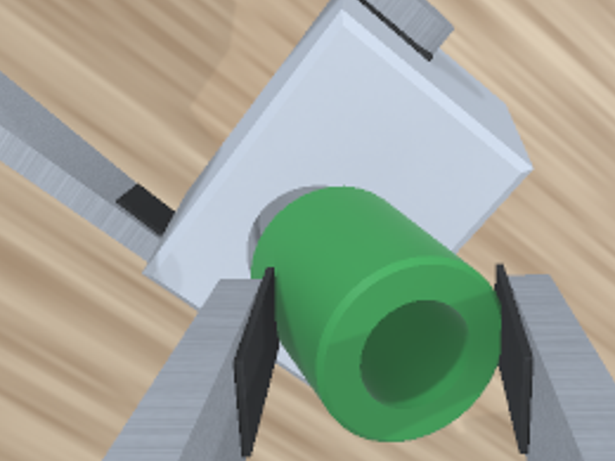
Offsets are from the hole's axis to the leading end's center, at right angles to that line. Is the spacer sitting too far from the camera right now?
No

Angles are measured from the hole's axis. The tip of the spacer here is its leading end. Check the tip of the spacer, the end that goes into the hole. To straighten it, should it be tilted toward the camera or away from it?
Toward the camera

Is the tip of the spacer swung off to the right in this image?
No.

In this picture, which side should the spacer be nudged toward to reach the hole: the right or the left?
It should be nudged toward the left.

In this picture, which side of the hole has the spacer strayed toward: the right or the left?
It has strayed toward the right.
